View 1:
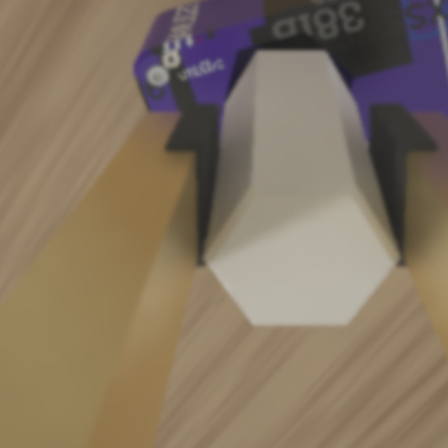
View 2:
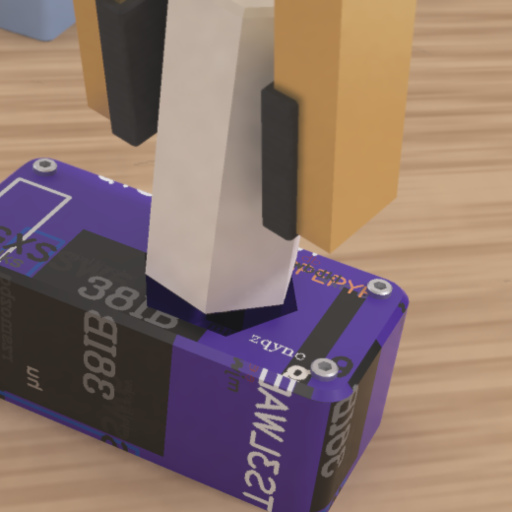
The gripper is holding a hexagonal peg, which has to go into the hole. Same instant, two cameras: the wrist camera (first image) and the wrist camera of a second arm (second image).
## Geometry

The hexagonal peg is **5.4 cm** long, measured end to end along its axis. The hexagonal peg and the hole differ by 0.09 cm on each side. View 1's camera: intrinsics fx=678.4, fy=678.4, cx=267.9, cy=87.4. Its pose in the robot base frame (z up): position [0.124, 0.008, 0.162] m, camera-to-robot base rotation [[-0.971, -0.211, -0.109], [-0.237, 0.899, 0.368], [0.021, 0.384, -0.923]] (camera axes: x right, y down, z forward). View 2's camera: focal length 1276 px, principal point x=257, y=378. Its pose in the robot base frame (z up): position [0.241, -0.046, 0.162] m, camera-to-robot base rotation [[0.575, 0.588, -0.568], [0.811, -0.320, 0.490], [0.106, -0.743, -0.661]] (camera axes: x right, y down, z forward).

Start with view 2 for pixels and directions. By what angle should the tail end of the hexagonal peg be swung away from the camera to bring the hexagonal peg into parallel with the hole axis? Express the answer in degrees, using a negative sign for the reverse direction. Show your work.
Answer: If it were straight, the hexagonal peg would be seen about 53° from end-on
It's seen about 53° from end-on
Its tail end leans 53 - 53 = 0°
Answer: 0
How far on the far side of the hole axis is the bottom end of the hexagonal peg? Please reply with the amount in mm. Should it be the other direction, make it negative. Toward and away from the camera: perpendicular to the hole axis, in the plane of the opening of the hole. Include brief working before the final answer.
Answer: View 2: tip at x=221, y=270, hole at x=220, y=281
View 1: tip at x=290, y=101, hole at x=287, y=95
Let g be the gap along the axis, d the offset away from view 2's camera, and s the offset to the right in view 2
s ≈ 0.1 mm
In view 2 it looks 2.0 mm out along the axis: 0.8 g + 0.61 d = 2.0
In view 1 it looks 0.4 mm across the axis (right is positive): 0.52 d - 0.85 s = 0.4
Solving: g = 1.8 mm, d = 0.9 mm
Answer: 0.9
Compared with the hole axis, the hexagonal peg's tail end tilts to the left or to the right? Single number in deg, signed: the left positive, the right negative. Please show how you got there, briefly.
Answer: Tip at x=221, y=270
30 mm back along its center line: x=242, y=116
If it were straight, that would be at x=238, y=115
The difference has a component of 3.8 px to the right
At about 6.45 px/mm, that's 3.8 / 6.45 = 0.6 mm
Its tail end leans asin(0.6 / 30) = 1° that way, so its tip points to the left
Answer: -1
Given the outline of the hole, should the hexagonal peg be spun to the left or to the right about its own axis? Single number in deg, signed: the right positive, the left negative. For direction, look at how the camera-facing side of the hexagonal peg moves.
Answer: 16
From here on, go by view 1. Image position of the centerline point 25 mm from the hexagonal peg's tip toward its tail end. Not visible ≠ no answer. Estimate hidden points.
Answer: x=294, y=159
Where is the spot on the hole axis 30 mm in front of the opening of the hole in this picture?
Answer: x=295, y=164
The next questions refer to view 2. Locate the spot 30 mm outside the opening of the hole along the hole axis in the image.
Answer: x=236, y=128
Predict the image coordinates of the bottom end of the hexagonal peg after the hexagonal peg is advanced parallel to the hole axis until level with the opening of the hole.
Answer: x=220, y=278
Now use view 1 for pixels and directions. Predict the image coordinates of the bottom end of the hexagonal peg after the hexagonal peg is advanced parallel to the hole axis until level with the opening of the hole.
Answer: x=289, y=98
